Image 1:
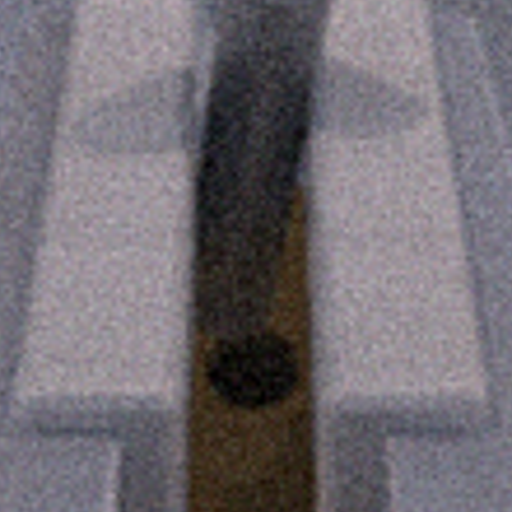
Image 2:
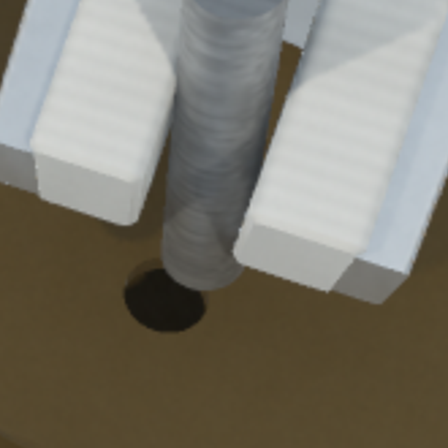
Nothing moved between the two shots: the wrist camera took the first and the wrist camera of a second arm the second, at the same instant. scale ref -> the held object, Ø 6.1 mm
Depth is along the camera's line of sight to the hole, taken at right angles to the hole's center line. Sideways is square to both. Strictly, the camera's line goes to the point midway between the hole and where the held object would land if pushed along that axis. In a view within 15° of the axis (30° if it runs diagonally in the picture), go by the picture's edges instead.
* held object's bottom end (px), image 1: (226, 298)
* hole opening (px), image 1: (252, 368)
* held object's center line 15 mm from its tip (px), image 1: (250, 154)
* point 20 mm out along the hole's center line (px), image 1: (253, 184)
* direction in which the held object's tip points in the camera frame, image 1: [-0.10, 0.72, 0.69]
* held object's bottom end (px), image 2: (204, 253)
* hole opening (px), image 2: (166, 294)
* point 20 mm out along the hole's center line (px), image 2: (209, 158)
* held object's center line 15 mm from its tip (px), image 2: (218, 137)
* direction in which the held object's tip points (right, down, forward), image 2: [0.11, 0.45, 0.88]
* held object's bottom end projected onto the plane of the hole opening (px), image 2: (187, 302)
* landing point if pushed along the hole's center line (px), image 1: (227, 367)
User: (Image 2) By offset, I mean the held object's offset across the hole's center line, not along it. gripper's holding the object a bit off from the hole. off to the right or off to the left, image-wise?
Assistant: to the right
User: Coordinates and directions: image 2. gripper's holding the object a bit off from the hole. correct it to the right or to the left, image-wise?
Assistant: to the left
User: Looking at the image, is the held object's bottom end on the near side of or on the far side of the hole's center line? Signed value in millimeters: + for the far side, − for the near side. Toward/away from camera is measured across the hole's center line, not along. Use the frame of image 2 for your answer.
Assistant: -0.1
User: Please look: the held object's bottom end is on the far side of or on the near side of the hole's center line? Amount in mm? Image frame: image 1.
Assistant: 0.1 mm to the far side
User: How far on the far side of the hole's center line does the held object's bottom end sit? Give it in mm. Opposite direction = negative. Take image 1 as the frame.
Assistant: 0.1
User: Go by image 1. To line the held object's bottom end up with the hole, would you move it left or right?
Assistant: right
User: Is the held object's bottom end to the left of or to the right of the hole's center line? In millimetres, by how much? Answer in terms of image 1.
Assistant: 1.7 mm left
